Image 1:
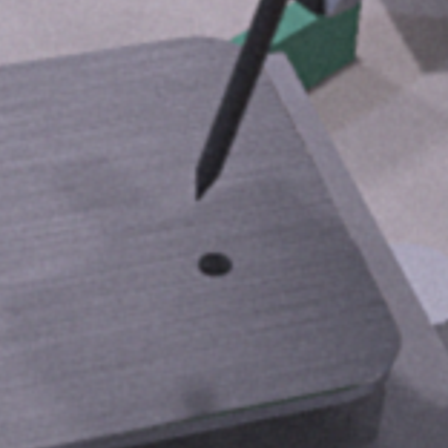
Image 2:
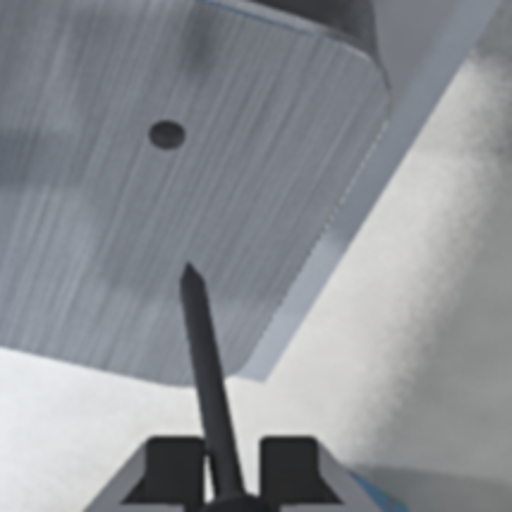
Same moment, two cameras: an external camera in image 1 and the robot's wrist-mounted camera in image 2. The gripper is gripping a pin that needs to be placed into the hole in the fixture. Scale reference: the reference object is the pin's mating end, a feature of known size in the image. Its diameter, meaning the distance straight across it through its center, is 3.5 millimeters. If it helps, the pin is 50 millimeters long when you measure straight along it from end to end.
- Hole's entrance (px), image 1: [215, 264]
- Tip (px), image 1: [197, 200]
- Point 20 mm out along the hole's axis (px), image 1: [220, 159]
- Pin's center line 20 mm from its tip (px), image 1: [241, 84]
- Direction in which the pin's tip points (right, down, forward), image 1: [-0.27, 0.73, 0.63]
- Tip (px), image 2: [188, 262]
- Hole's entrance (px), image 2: [167, 135]
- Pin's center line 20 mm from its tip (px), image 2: [204, 352]
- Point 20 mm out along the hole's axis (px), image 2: [162, 239]
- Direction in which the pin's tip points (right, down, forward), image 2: [-0.12, -0.62, 0.77]
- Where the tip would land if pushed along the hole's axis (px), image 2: [190, 170]
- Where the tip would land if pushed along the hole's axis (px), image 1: [193, 294]
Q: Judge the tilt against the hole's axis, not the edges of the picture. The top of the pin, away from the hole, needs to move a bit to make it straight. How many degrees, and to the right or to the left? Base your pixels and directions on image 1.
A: 14.8° to the left
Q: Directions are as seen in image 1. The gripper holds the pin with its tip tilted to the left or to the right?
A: The tip is tilted to the left.
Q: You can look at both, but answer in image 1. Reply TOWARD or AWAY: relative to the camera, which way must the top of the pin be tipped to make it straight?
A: TOWARD
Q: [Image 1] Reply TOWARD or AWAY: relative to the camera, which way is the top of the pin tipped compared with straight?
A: AWAY
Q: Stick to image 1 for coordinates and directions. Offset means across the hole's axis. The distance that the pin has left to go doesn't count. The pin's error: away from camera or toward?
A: Toward the camera.
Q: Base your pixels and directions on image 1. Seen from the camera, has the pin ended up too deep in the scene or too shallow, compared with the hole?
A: Too shallow
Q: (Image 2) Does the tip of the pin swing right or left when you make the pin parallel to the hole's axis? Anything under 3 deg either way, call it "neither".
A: Right
